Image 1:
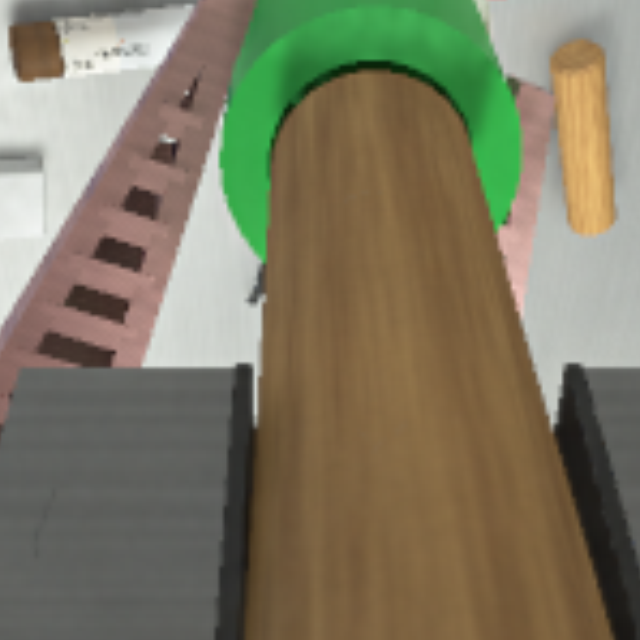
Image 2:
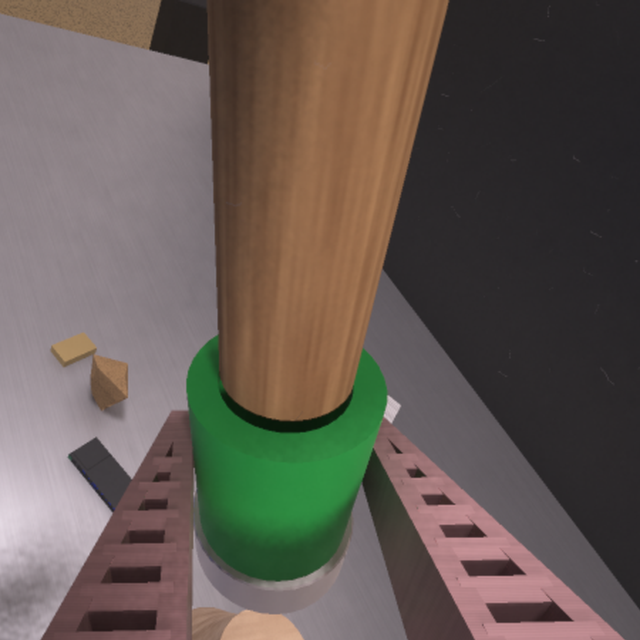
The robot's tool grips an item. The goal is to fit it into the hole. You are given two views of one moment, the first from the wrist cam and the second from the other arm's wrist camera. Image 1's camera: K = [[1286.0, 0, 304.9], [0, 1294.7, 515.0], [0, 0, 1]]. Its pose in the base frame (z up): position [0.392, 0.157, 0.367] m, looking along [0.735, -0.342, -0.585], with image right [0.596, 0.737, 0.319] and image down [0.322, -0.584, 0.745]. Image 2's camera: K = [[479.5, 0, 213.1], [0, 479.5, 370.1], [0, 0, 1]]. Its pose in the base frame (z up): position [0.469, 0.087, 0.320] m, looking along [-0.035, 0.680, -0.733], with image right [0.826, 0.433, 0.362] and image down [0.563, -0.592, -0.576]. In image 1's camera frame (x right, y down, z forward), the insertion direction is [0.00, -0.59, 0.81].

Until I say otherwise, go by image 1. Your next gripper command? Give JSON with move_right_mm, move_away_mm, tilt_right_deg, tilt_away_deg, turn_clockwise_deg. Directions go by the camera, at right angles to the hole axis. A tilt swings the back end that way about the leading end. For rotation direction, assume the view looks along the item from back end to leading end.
{"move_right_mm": 0.0, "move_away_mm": 0.0, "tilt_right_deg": 0, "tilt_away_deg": 0, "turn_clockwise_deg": 0}
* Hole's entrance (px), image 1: (370, 164)
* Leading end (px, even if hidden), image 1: (371, 167)
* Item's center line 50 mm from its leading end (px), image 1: (403, 460)
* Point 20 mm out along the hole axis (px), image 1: (380, 254)
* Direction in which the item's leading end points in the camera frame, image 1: [0.00, -0.59, 0.81]
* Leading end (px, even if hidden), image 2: (285, 376)
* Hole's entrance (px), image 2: (284, 380)
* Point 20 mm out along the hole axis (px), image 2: (296, 261)
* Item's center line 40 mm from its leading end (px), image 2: (318, 54)
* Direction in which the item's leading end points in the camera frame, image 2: [0.03, 0.71, 0.70]
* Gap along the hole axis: 0.1 cm
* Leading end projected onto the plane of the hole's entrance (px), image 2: (284, 380)
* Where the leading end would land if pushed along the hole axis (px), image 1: (370, 164)

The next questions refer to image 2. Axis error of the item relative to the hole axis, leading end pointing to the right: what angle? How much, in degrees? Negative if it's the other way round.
0.0
